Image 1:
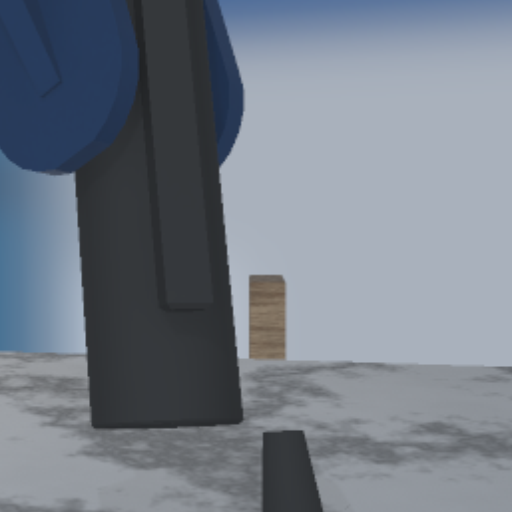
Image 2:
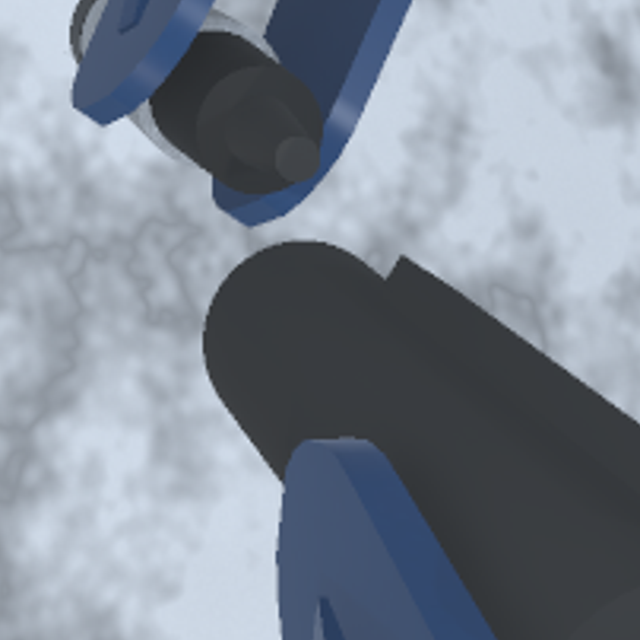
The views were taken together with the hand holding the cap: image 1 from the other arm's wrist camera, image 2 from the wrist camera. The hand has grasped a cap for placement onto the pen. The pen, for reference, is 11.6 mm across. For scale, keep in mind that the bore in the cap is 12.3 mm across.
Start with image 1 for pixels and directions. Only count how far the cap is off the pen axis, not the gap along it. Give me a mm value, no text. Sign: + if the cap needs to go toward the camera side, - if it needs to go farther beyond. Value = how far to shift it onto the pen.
7.7
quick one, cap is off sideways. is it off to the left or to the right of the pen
to the left
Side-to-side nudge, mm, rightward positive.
10.5 mm
